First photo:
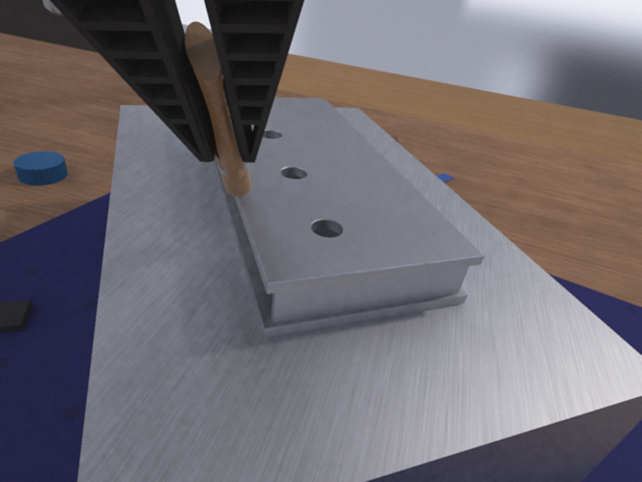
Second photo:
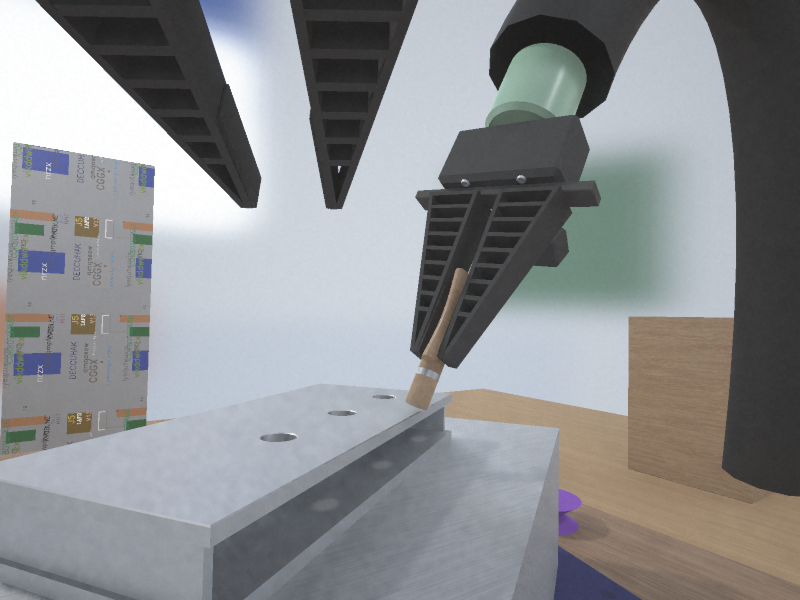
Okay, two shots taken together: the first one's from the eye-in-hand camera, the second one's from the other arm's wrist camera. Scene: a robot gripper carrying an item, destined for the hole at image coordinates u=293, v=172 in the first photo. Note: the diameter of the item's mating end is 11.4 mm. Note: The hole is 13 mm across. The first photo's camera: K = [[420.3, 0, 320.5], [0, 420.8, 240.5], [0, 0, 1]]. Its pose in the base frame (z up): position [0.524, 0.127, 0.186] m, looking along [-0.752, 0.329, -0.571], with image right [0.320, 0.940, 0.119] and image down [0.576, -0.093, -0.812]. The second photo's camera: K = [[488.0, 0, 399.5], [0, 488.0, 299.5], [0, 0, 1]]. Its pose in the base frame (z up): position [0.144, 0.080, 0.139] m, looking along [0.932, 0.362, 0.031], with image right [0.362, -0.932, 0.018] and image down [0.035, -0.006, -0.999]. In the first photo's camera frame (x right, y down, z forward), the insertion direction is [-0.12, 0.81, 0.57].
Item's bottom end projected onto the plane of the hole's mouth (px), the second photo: (415, 412)
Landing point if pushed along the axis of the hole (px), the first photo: (238, 192)
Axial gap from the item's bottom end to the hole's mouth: 3.0 mm
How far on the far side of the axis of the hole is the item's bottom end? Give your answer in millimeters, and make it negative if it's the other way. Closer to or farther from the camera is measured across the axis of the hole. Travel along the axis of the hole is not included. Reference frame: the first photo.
-23.4
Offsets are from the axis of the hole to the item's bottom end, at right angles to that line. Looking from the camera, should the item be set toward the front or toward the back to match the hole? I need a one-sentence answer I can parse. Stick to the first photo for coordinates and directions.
It should be set toward the back.
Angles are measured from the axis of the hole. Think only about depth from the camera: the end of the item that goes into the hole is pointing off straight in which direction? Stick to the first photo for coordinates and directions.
Away from the camera
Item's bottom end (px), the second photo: (416, 405)
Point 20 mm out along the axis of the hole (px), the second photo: (343, 369)
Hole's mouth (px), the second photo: (342, 412)
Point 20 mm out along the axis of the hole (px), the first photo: (297, 133)
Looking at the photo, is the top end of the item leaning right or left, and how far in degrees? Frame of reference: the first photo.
Left, 7°
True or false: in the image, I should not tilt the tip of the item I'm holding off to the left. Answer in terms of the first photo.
False
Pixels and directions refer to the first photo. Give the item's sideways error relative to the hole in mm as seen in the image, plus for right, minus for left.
-25.0 mm
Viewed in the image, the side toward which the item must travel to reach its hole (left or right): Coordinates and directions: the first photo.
Right
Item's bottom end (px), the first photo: (238, 186)
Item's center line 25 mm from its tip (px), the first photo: (228, 147)
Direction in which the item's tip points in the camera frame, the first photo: [-0.02, 0.47, 0.88]
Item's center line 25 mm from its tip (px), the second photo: (434, 357)
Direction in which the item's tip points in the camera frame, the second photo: [-0.37, 0.87, -0.31]
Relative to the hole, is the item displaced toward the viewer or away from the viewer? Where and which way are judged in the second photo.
Away from the viewer
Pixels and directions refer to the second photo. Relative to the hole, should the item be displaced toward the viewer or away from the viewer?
Toward the viewer
